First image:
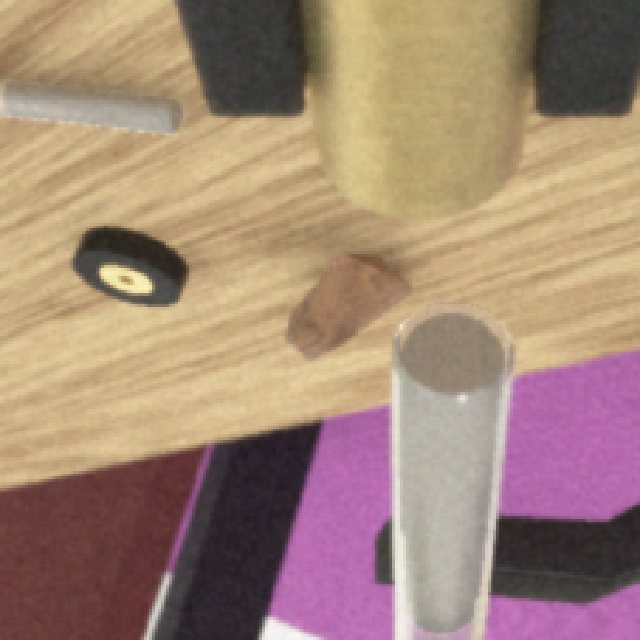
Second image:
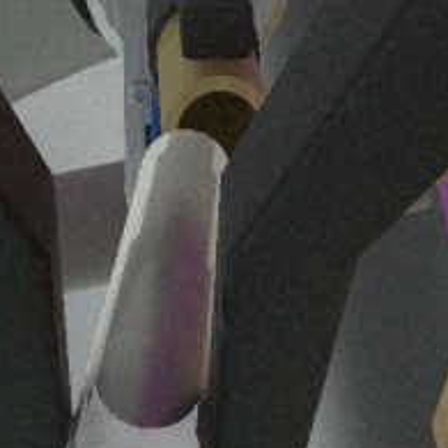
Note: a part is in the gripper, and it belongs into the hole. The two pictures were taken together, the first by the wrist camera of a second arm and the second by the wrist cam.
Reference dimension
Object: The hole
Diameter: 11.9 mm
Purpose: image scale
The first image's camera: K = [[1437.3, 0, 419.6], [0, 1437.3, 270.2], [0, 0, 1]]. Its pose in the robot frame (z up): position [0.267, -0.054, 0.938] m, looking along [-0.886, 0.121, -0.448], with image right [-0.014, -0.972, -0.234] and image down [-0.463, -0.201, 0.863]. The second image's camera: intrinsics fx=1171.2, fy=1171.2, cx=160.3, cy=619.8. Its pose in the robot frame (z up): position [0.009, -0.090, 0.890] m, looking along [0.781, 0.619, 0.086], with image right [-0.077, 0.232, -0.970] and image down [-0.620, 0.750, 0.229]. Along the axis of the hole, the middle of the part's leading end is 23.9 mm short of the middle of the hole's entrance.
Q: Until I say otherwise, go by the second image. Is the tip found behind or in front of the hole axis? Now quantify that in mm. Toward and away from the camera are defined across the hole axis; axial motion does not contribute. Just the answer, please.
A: 4 mm in front

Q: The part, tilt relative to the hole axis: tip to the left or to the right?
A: Right

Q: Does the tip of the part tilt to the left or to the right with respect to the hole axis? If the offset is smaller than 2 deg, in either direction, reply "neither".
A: Right
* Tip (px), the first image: [453, 346]
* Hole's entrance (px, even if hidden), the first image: [420, 132]
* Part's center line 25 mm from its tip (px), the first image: [446, 483]
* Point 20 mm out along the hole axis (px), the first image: [420, 269]
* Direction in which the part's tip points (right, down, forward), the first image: [0.01, -0.60, -0.80]
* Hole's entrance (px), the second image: [219, 136]
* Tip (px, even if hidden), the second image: [185, 173]
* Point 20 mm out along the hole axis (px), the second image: [228, 186]
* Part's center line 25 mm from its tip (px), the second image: [171, 256]
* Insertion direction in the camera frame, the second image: [-0.02, -0.63, 0.77]
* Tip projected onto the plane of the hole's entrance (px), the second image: [179, 114]
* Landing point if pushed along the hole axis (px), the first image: [460, 193]
